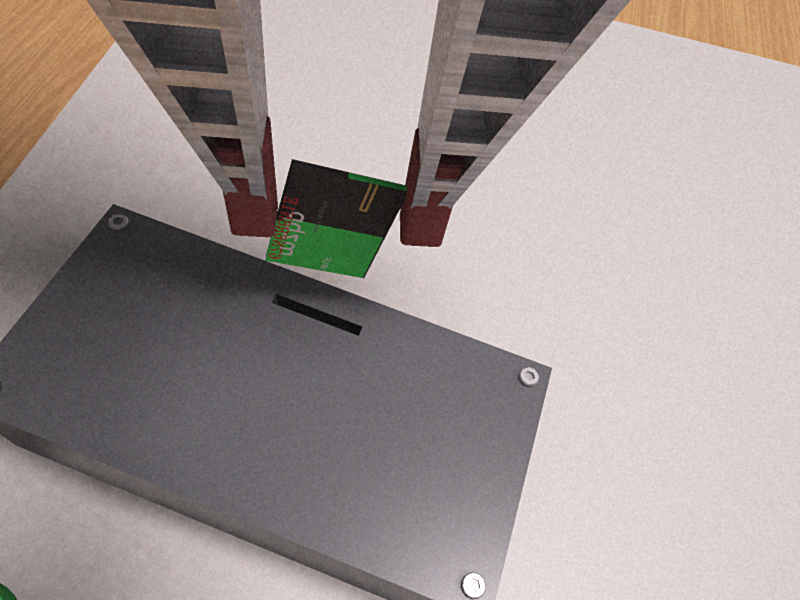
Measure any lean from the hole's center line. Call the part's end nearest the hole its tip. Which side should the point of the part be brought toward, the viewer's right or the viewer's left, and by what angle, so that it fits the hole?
The viewer's right, 13°

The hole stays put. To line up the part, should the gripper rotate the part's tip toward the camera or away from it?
Rotate the tip 2° away from the camera.

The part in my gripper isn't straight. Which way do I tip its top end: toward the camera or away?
Toward the camera.

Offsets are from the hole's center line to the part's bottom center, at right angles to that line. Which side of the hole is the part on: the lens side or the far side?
the far side

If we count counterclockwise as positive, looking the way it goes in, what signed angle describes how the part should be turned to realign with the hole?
-21°

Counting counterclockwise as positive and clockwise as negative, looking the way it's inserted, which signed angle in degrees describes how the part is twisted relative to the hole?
21°
